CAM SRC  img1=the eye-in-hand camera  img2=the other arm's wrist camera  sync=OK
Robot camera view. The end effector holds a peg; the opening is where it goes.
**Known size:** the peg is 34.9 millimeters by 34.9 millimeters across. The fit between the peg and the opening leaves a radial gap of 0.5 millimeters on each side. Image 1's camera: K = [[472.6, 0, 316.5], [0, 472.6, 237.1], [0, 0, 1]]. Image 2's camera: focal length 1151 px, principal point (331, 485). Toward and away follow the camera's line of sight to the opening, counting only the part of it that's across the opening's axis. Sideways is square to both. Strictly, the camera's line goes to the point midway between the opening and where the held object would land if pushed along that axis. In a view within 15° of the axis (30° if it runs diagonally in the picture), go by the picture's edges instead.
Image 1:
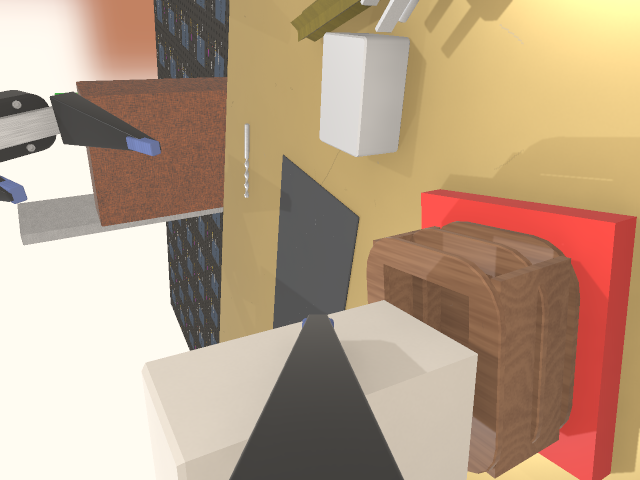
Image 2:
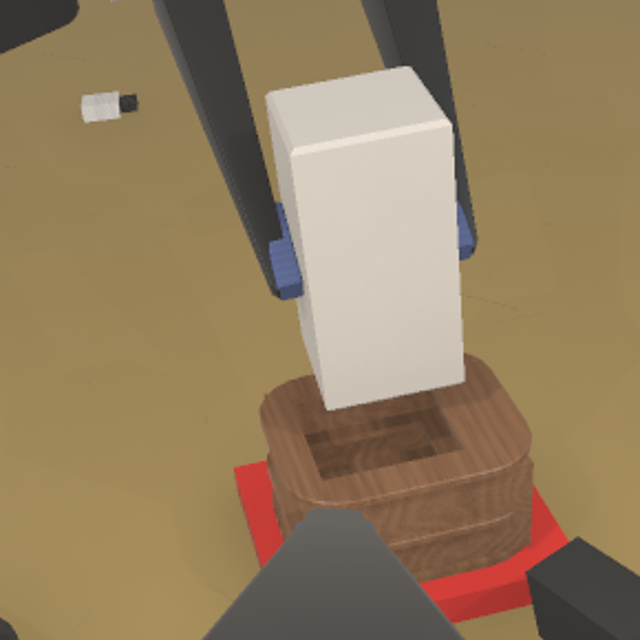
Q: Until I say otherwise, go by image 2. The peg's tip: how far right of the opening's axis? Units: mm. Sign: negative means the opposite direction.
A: 2.8
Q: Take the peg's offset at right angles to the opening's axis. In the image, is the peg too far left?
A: No
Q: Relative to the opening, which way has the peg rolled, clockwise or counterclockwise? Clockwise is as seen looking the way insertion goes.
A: clockwise
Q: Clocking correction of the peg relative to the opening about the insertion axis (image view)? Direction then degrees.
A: CCW 3 deg
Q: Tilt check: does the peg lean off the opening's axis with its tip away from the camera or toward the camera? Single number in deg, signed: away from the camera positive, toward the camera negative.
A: 1
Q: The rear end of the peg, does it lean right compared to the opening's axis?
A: no
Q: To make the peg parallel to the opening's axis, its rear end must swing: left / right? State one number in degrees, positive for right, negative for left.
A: 2
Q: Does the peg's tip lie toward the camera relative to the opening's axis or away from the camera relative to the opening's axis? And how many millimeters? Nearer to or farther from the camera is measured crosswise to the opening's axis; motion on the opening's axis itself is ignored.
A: 13.1 mm away
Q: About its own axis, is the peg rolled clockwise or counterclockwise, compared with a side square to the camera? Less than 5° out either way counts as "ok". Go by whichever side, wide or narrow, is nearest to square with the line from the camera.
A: counterclockwise
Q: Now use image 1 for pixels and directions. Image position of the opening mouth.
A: (422, 335)
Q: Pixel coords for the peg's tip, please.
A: (425, 381)
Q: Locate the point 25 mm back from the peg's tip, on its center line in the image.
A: (347, 411)
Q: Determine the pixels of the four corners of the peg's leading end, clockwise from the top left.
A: (389, 304), (477, 354), (466, 470), (386, 401)
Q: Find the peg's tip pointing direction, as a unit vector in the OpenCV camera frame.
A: [0.87, -0.15, 0.46]
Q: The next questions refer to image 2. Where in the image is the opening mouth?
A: (373, 423)
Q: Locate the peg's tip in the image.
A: (380, 361)
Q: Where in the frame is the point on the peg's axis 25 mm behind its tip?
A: (371, 277)
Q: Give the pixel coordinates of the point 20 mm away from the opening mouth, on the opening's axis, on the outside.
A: (369, 357)
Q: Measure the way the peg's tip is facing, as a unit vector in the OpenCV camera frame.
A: [0.11, 0.76, 0.64]
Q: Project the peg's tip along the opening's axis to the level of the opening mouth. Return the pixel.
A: (382, 393)
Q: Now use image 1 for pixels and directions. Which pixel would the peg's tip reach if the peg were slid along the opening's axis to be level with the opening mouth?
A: (452, 370)
